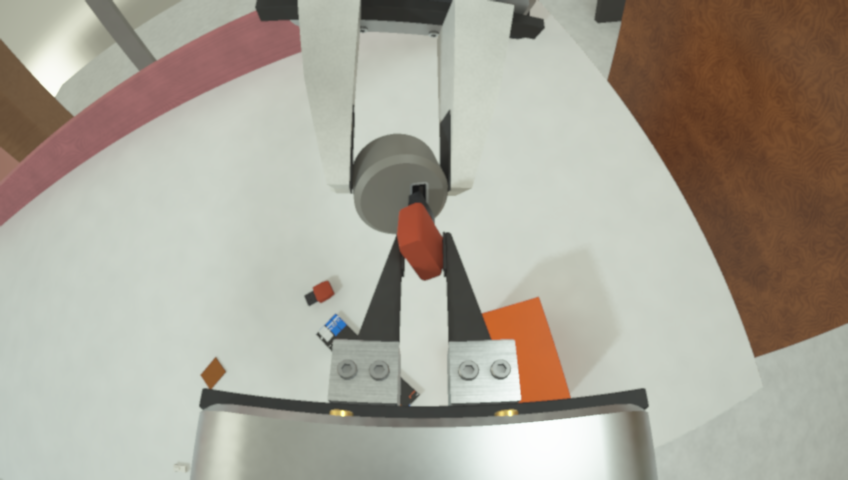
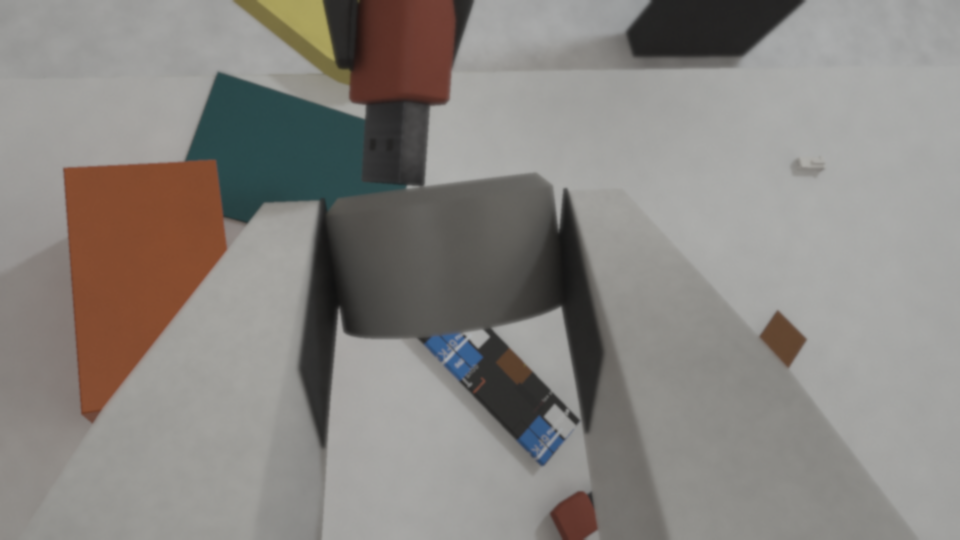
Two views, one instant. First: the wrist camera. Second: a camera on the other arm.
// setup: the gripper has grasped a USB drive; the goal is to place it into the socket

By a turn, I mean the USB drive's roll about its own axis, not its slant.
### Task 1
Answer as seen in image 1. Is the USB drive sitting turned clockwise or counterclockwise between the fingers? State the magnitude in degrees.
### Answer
27 degrees counterclockwise
